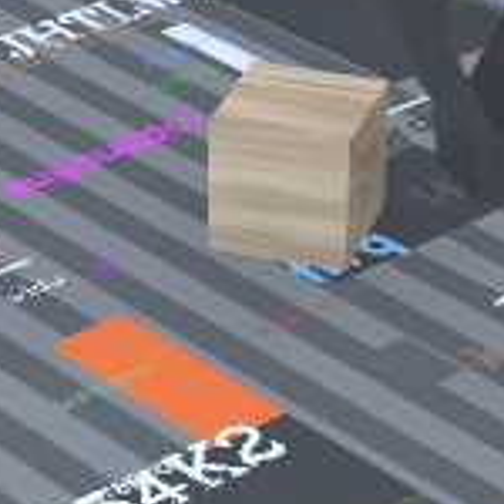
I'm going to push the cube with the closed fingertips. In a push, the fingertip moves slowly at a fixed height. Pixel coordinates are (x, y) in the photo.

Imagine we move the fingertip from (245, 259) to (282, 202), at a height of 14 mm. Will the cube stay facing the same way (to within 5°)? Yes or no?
Yes
